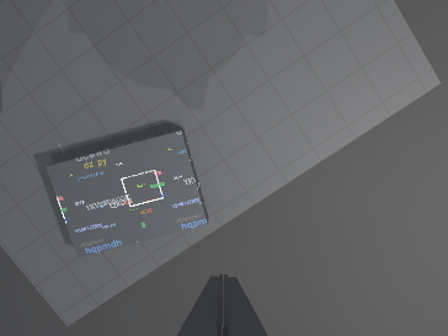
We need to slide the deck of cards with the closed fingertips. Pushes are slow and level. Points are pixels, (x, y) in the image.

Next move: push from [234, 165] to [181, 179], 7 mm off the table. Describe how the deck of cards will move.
It slides along with almost no turn.
